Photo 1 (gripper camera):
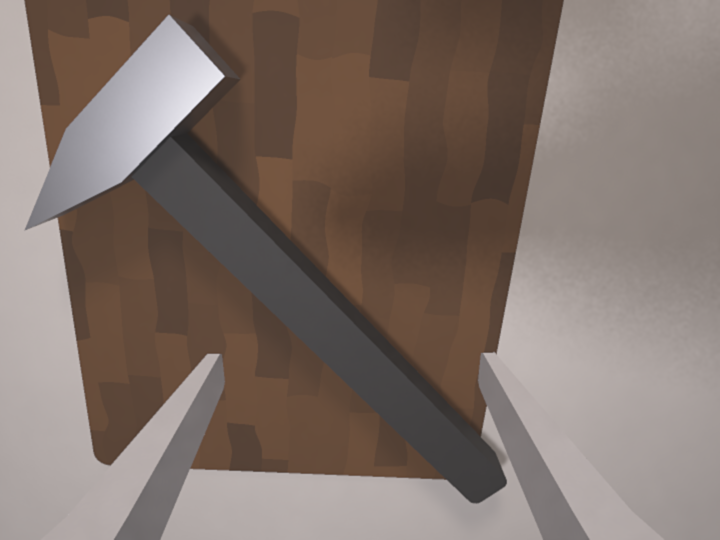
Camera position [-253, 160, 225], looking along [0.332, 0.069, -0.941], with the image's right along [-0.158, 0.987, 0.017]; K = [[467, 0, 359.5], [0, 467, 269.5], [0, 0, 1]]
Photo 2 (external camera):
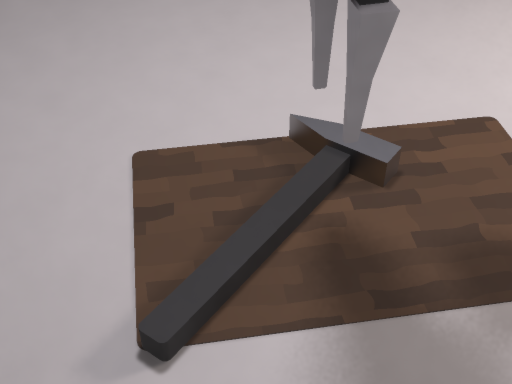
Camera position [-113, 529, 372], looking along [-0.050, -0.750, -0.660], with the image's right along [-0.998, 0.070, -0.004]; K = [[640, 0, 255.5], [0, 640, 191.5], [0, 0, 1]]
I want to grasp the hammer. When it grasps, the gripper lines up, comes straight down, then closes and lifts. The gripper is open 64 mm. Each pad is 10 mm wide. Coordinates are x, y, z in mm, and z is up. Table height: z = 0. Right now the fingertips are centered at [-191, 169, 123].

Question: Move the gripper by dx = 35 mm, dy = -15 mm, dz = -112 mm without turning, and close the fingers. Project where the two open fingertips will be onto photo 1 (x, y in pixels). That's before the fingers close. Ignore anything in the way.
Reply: [247, 303] and [376, 303]

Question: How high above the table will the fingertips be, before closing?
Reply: 12 mm

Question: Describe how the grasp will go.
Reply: It swings in the fingers, since they grip too far from its center of mass.

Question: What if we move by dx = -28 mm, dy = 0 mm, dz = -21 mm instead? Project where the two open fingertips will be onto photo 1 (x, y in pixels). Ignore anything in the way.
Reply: [249, 237] and [484, 237]

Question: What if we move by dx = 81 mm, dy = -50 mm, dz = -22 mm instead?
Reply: [76, 519] and [264, 517]

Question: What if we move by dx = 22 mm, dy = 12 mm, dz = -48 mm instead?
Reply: [287, 353] and [463, 352]

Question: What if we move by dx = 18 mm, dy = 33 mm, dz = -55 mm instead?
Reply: [345, 343] and [514, 342]

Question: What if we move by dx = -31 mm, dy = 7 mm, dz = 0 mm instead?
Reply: [264, 257] and [542, 256]
